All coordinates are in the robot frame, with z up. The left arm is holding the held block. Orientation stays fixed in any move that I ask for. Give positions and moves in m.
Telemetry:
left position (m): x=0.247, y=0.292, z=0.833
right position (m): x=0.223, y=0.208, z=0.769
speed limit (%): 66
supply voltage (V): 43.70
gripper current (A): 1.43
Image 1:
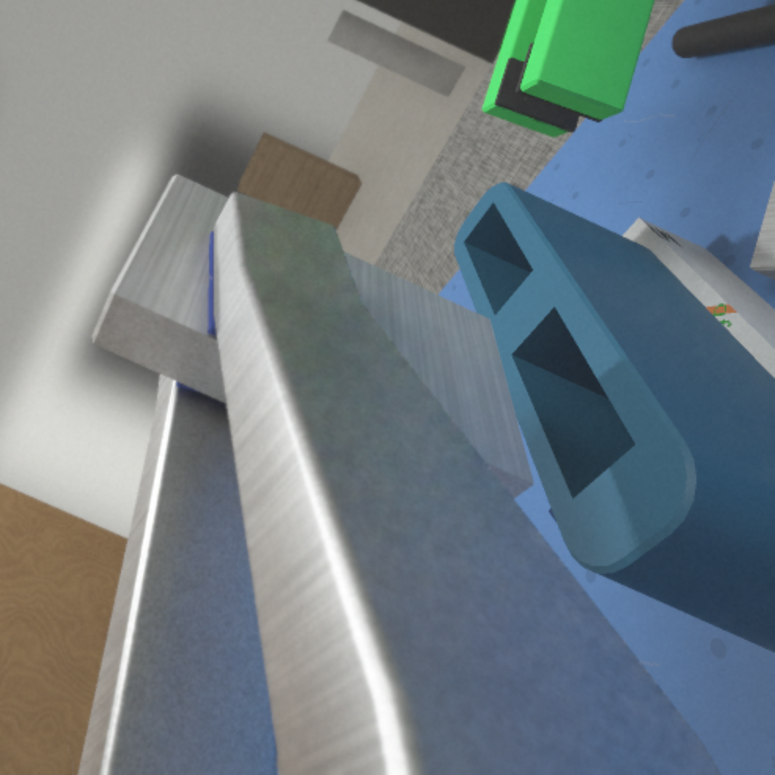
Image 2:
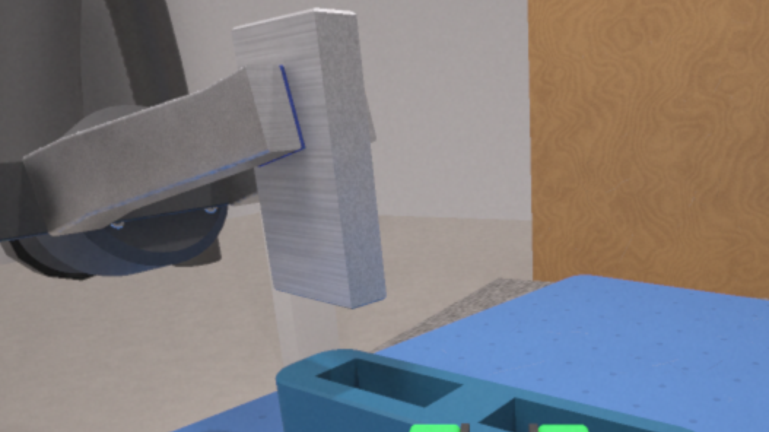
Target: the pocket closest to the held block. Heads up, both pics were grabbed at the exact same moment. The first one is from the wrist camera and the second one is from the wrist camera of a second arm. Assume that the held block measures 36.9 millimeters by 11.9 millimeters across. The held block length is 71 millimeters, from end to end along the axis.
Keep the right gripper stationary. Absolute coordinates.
x=0.223, y=0.208, z=0.769
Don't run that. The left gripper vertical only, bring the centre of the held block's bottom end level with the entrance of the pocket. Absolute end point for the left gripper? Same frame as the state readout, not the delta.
x=0.247, y=0.292, z=0.810
